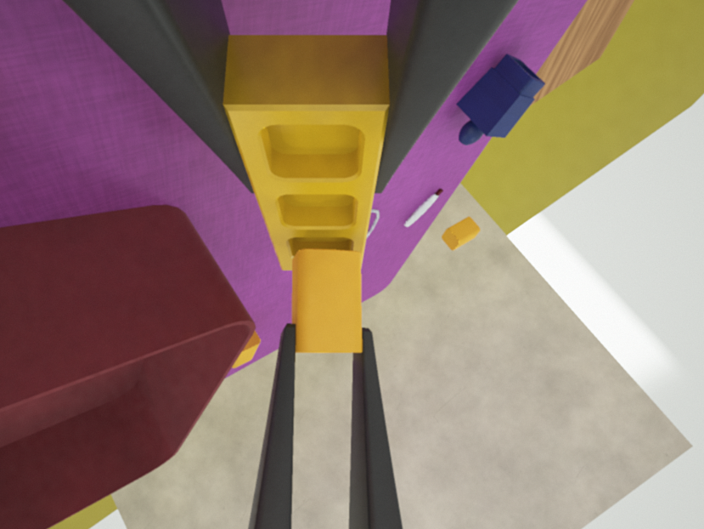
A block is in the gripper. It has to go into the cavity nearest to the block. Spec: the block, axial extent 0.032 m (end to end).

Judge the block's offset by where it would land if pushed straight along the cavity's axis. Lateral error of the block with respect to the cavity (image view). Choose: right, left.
Right
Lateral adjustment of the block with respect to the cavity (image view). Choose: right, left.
Left
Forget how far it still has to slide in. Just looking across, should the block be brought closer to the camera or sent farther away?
farther away
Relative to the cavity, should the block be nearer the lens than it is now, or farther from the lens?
Farther
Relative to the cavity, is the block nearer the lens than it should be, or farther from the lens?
Nearer
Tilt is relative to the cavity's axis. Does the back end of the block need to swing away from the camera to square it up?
No
